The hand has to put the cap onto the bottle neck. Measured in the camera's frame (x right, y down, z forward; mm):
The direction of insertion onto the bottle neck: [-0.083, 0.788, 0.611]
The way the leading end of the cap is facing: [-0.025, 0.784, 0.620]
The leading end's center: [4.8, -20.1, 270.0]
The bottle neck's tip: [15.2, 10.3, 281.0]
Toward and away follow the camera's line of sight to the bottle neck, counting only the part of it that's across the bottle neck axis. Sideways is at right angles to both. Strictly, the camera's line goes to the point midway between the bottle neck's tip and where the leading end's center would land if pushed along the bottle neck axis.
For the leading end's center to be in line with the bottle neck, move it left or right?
right
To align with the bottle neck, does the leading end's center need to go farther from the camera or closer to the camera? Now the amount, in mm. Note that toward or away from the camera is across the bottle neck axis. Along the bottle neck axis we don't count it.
closer, 8 mm
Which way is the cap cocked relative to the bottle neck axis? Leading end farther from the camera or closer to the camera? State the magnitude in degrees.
farther, 1°
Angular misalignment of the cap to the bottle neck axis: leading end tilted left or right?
right
